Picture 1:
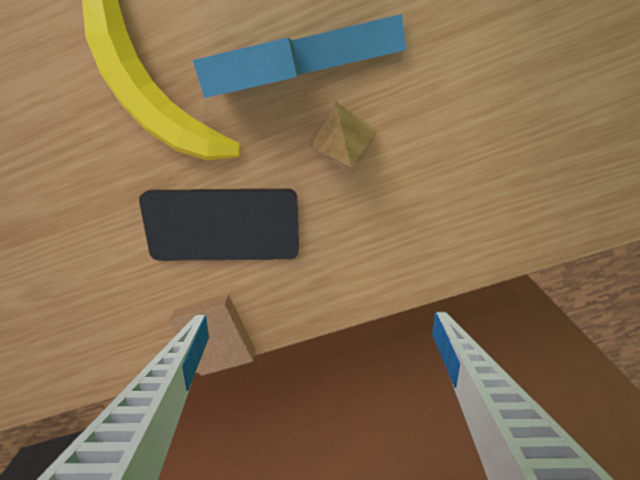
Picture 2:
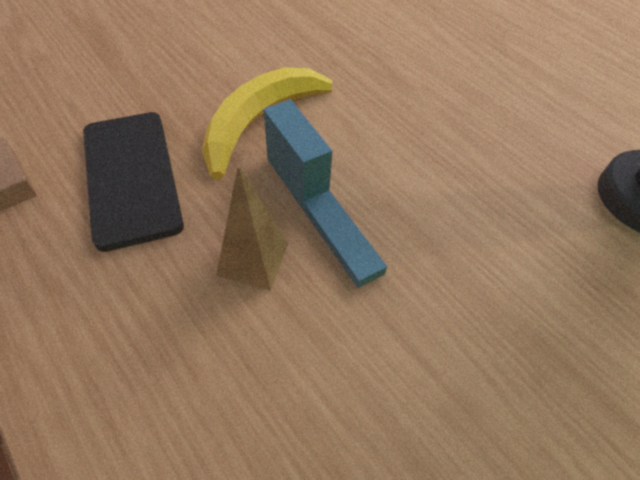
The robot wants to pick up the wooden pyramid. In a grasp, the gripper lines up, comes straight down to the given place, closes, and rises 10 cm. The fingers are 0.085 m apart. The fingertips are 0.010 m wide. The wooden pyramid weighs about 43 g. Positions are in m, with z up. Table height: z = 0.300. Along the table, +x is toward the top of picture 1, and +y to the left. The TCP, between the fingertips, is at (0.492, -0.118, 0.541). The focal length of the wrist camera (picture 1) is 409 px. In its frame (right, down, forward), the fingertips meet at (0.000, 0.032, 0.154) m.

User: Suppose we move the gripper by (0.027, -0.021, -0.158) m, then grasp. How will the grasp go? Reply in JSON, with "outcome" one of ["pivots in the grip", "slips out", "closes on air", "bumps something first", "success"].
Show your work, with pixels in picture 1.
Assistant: Open fingertips: (288, 160) and (409, 158)
Their height above the table: 0.083 m
Way in: clear.
The fingers overlap it by 0.022 m from their tips.
Width at the pads: 0.013 m
Once gripped, the pads press on it about 15° from head-on.
Weight: about 43 g
Center of mass: (343, 143), 0.000 m horizontally from the middle of where it's gripped
The pads can hold that.
Answer: {"outcome": "success"}
